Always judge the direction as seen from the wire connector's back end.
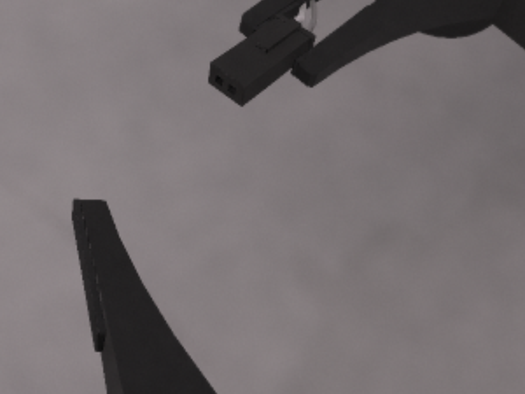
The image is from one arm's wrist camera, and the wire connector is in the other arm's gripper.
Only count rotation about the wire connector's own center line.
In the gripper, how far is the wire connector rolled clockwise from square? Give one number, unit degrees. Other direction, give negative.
6
